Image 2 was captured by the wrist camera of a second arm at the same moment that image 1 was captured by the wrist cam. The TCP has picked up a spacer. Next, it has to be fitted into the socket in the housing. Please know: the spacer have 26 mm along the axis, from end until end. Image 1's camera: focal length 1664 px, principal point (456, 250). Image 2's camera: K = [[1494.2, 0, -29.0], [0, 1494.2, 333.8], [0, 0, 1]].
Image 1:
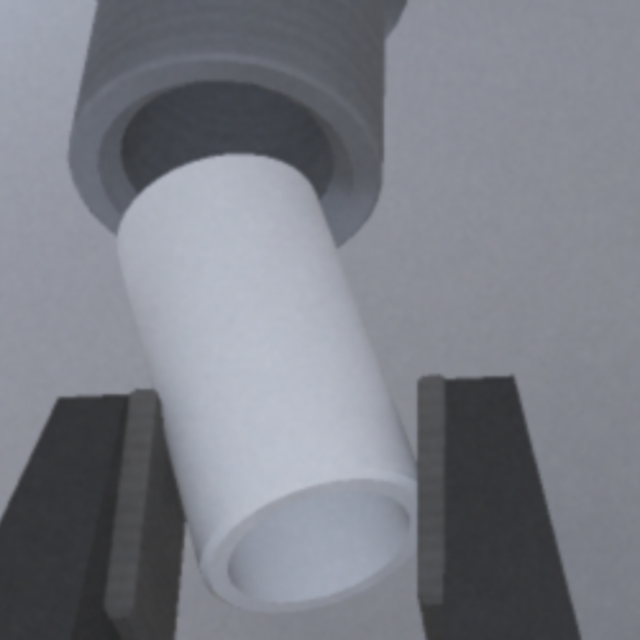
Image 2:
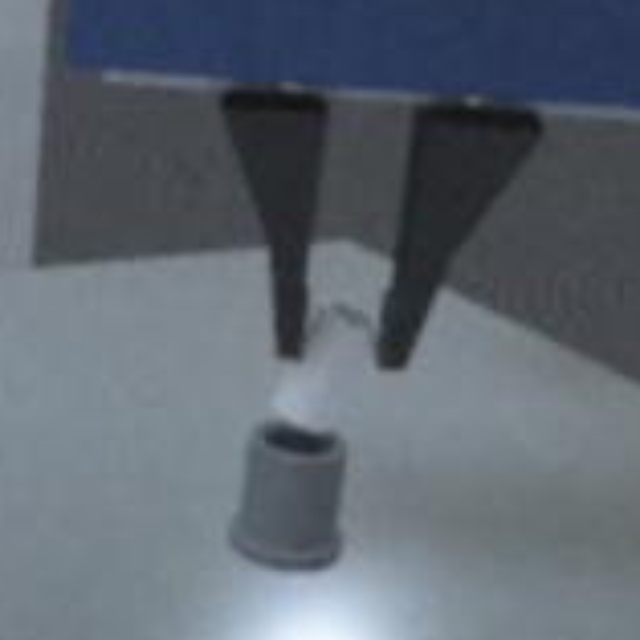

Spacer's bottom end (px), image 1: (219, 230)
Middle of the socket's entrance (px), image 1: (226, 175)
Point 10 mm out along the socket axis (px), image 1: (214, 280)
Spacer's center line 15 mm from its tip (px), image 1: (272, 398)
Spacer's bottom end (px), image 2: (302, 414)
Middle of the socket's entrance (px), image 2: (298, 438)
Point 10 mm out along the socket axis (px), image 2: (304, 398)
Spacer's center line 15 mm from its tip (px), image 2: (330, 358)
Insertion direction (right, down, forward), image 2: [-0.04, 0.93, 0.36]
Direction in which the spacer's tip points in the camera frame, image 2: [-0.32, 0.84, 0.43]
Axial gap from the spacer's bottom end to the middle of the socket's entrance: 5.9 mm
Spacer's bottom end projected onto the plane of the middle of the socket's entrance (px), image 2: (299, 437)
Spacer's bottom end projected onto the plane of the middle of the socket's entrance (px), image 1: (226, 169)

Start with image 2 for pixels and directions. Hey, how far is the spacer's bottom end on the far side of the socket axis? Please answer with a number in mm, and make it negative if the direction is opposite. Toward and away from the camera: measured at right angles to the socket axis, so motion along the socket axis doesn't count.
0.5

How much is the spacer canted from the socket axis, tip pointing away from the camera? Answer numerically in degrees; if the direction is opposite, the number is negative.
1

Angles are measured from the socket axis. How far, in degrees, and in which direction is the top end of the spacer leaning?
17° to the right

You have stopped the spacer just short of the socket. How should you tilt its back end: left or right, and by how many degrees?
Left, 17°

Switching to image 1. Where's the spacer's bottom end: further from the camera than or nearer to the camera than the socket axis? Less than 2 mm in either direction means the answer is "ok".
ok
